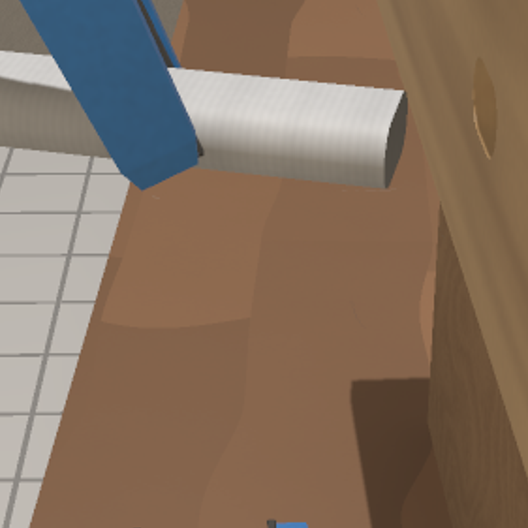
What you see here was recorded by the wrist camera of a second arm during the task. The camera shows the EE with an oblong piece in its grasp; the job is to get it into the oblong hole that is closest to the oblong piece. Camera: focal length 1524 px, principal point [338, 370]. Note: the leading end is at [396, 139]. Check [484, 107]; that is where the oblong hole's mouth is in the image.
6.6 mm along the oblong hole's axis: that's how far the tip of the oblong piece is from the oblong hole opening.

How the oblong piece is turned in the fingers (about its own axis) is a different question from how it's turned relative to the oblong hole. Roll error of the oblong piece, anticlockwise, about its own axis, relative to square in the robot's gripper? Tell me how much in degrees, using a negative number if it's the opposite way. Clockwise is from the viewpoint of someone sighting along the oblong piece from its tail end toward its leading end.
-19.2

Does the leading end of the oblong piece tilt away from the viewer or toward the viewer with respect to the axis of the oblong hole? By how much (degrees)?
toward, 15.7 degrees

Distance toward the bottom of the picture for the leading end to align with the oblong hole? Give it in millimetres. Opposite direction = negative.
-2.1

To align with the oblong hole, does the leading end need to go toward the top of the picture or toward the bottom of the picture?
up

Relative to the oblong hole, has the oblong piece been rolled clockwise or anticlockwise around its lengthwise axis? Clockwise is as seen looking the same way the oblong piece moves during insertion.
clockwise

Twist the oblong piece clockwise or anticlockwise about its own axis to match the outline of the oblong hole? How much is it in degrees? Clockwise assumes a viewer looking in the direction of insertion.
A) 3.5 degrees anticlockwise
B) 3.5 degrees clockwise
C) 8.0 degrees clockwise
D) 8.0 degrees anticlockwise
A

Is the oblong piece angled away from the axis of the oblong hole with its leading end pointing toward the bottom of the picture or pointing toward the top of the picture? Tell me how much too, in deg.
down, 7.0 degrees

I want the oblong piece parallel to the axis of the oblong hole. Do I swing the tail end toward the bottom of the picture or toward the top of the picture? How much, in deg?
down, 7.0 degrees

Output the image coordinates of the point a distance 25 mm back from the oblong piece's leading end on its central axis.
[64, 104]

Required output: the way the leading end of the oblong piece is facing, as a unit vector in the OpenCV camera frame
[0.98, 0.13, -0.17]

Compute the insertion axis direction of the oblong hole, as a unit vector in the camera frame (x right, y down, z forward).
[1.00, -0.04, 0.08]

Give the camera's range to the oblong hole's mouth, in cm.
11.2 cm

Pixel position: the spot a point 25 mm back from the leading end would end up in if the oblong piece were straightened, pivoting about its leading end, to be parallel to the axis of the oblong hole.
[41, 147]

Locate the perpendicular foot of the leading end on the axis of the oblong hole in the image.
[393, 109]

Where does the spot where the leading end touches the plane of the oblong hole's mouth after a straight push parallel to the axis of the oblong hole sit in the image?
[487, 137]
